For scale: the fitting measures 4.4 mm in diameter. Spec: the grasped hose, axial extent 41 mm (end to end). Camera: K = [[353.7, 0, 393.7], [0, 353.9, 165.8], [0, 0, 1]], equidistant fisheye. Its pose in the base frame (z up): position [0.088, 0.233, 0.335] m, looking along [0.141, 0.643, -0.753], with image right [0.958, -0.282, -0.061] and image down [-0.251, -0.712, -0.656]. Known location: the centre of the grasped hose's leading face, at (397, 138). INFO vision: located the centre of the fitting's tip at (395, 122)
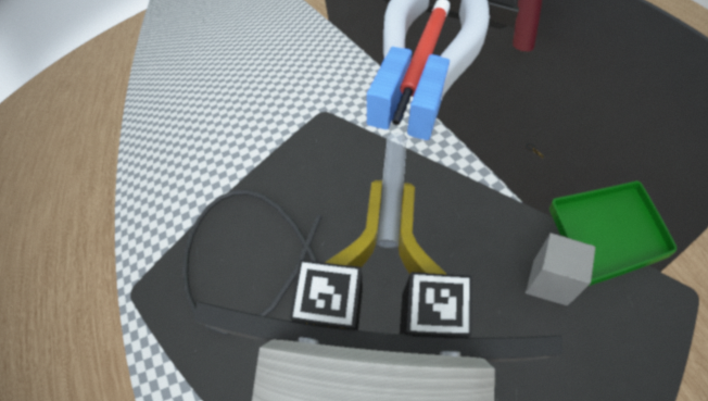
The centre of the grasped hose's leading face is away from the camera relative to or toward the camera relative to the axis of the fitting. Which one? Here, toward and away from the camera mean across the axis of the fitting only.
Toward

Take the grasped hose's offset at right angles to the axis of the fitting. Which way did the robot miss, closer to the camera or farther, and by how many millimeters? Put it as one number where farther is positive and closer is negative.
-2.1 mm

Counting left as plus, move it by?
2.5 mm

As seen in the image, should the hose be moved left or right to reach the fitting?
Left

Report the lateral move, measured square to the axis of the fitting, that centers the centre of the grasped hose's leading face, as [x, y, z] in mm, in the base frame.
[-2.5, 1.7, -1.2]

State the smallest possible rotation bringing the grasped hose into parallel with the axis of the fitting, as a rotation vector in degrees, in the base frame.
[-3, 3, -12]

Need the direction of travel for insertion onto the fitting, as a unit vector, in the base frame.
[0.54, 0.84, 0.07]

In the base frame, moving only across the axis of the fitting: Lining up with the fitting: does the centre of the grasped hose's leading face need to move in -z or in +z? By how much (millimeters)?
-z, 1.2 mm
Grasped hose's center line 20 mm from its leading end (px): (392, 184)
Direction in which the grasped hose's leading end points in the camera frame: [0.08, -0.83, 0.55]
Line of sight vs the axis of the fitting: 49°
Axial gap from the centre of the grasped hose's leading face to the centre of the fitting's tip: 8.7 mm
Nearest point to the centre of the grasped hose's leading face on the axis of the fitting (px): (389, 139)
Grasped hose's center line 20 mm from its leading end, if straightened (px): (380, 181)
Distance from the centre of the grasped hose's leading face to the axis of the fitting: 3.3 mm
